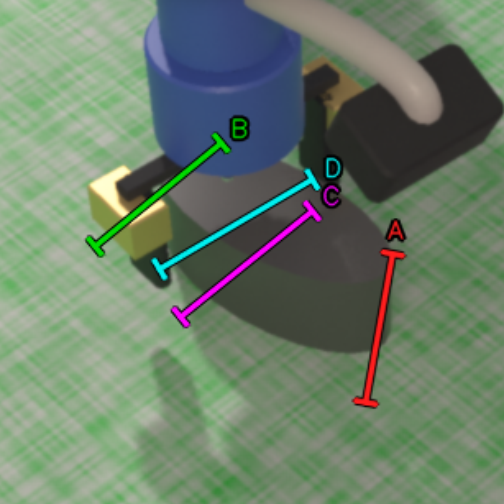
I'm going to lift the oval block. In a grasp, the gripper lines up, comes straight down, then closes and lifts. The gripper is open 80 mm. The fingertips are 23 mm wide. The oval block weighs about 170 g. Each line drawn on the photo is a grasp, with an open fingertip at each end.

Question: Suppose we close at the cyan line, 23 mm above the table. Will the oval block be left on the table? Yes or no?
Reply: No
